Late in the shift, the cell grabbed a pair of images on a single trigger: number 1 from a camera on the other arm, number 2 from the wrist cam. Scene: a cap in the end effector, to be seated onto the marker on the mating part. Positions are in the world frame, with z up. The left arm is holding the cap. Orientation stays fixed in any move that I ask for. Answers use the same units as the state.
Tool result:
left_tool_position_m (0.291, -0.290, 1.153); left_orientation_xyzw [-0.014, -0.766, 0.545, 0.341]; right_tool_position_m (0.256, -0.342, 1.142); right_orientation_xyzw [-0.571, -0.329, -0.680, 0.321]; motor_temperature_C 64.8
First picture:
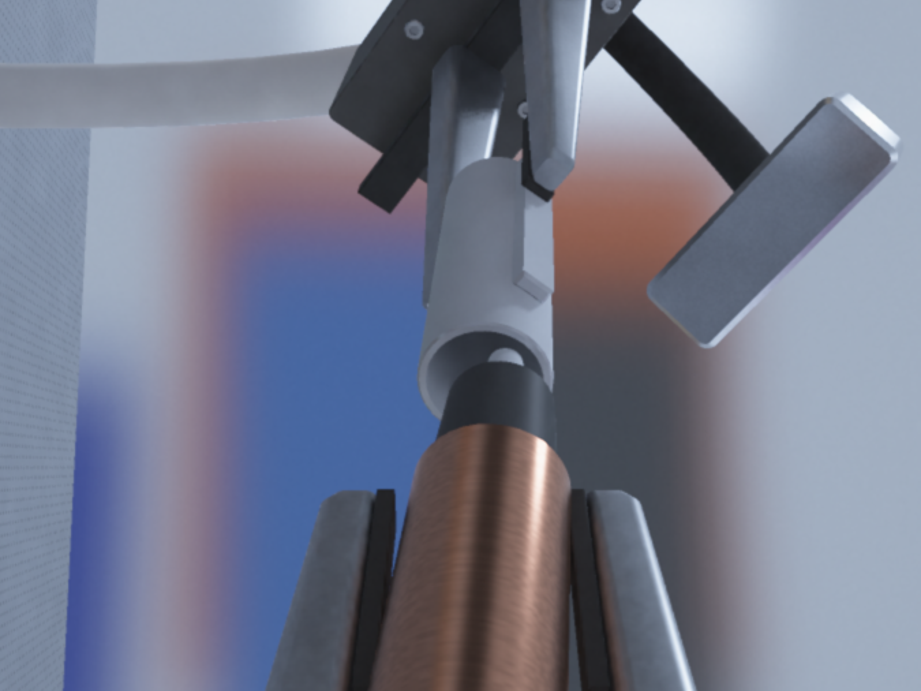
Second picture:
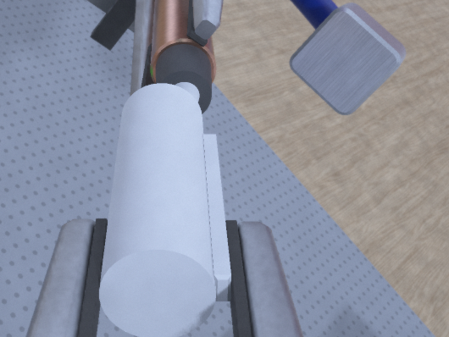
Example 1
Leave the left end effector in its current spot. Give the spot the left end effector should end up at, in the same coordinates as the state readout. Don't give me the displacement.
(0.291, -0.290, 1.153)
